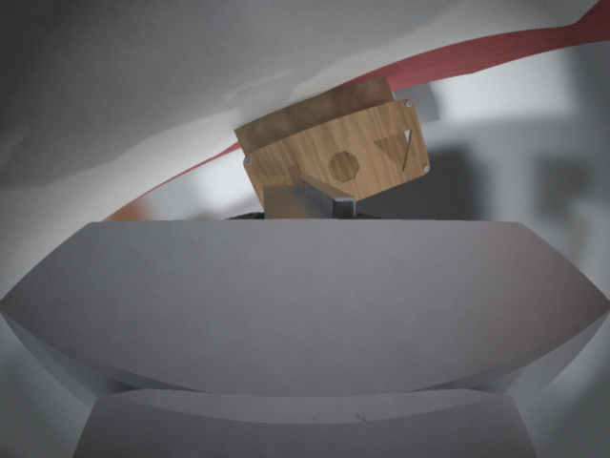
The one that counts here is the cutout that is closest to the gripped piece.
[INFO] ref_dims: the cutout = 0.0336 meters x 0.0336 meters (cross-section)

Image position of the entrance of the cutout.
[286, 189]
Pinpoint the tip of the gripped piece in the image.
[284, 194]
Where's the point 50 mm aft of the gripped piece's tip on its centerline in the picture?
[292, 208]
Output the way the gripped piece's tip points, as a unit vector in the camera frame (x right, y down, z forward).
[-0.18, -0.30, 0.94]
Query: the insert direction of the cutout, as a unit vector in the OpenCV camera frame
[-0.08, -0.37, 0.92]
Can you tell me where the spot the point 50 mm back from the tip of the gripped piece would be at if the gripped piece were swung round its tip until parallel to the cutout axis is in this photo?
[283, 214]
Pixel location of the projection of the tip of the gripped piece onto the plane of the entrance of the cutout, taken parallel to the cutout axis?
[284, 191]
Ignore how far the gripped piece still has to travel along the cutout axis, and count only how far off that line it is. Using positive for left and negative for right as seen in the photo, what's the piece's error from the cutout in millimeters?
+2 mm
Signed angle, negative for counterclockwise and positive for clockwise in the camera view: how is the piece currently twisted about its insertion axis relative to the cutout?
21.3°
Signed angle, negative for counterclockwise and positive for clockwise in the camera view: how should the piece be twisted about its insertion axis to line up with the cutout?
-21.3°
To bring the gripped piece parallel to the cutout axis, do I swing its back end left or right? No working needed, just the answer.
left
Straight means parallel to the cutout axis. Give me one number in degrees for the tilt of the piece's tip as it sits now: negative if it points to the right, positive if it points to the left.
+5.9°
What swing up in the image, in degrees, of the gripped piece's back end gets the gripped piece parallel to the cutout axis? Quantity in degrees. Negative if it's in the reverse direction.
-3.9
